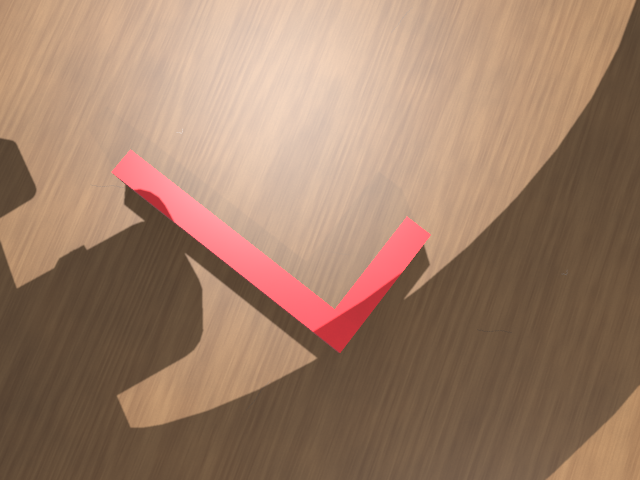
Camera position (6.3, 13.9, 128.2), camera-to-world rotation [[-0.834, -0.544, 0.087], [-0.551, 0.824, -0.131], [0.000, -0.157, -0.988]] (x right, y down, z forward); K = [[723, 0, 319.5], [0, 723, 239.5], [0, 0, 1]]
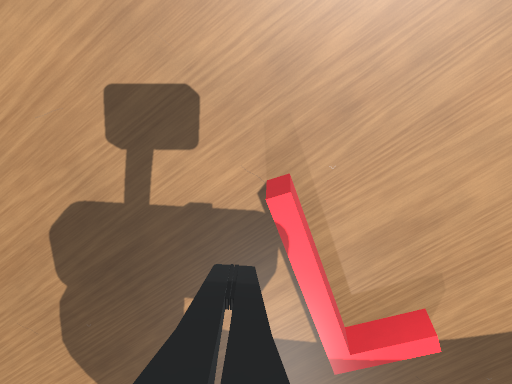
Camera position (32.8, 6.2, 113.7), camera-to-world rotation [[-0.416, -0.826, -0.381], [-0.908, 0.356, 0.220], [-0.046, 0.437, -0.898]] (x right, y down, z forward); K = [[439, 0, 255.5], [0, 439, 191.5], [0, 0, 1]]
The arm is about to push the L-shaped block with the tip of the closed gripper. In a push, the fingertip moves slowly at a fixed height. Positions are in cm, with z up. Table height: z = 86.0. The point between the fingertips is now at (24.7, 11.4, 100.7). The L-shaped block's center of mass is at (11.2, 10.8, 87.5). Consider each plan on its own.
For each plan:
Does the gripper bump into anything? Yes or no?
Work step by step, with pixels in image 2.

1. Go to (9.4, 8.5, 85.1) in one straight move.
Path of the gripper's tip: (234, 269) to (368, 286)
Height above the table: 14.7 cm to -0.9 cm
After 20.8 cm, a finger hits the table at (366, 283).
Answer: Yes

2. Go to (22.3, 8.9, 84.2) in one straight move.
Path of the gripper's tip: (234, 269) to (303, 145)
Height above the table: 14.7 cm to -1.8 cm
After 15.1 cm, a finger hits the table at (300, 149).
Answer: Yes
